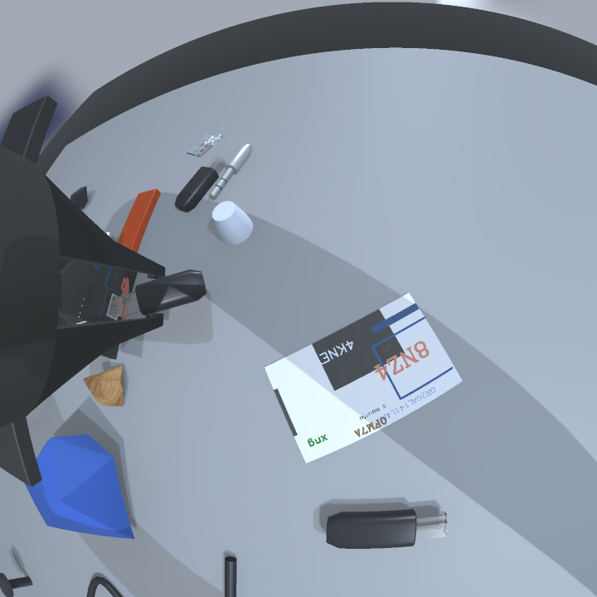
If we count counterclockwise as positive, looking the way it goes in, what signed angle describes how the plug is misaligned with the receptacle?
22°

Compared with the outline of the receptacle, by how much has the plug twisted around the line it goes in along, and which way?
Anticlockwise, 22°.

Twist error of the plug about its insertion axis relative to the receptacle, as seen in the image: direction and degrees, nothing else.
counterclockwise 22°

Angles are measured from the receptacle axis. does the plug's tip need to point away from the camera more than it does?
yes

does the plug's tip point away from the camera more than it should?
no

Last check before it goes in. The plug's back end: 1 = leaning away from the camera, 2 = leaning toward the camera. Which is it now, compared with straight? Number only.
1

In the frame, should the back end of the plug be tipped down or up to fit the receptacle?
down

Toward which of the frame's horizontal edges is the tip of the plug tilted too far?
Toward the bottom edge

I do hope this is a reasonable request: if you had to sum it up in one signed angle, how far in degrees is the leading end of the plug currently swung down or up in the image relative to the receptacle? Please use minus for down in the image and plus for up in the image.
-14°
